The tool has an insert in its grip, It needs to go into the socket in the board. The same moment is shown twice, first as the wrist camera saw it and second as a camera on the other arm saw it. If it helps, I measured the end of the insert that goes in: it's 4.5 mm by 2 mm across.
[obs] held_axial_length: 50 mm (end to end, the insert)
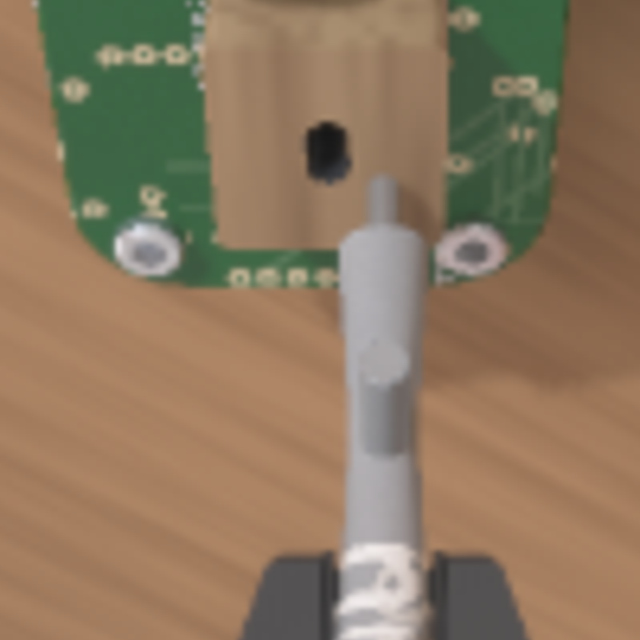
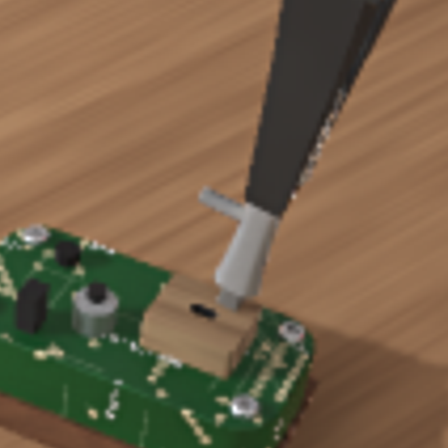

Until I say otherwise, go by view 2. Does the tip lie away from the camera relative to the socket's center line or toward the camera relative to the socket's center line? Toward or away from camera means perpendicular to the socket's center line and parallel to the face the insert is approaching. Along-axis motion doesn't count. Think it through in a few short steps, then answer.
View 2: tip at (228,305), socket at (203,311)
View 1: tip at (383,196), socket at (327,153)
Let g be the gap along the axis, d the offset away from view 2's camera, and s the offset to the right in view 2
s ≈ 4.2 mm
In view 2 it looks 1.9 mm out along the axis: 0.78 g + 0.63 d - 0.01 s = 1.9
In view 1 it looks 3.7 mm across the axis (right is positive): 0.95 d + 0.31 s = 3.7
Solving: g = 0.5 mm, d = 2.5 mm
So: Away

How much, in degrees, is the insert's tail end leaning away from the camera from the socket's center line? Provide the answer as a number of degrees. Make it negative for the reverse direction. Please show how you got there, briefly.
If it were straight, the insert would be seen about 51° from end-on
It's seen about 49° from end-on
Its tail end leans 51 - 49 = 2° toward the camera, so its tip points away from the camera
So: -2

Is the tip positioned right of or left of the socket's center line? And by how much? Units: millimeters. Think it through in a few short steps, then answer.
Tip at (228,305), socket at (203,311)
Gap along the axis ≈ 0.4 mm
Pushed straight in, it lands at (228,307)
Its miss has a component of 23.4 px right
Scale that way ≈ 5.6 px/mm
Offset = 23.4 / 5.6 = 4.2 mm
So: Right, 4.2 mm

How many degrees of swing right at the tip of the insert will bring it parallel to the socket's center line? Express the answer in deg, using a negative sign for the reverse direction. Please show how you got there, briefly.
Tip at (228,305)
20 mm back along its center line: (260,221)
If it were straight, that would be at (246,214)
The difference has a component of 14.9 px right
At about 5.89 px/mm, that's 14.9 / 5.89 = 2.5 mm
Its tail end leans asin(2.5 / 20) = 7° that way, so its tip points left
So: 7
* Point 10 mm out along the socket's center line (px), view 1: (325,269)
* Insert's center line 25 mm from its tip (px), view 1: (383,547)
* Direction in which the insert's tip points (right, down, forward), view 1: [0.00, -0.83, 0.55]
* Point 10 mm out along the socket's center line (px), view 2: (211,267)
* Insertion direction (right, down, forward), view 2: [-0.12, 0.69, 0.71]
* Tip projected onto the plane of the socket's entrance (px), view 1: (383,191)
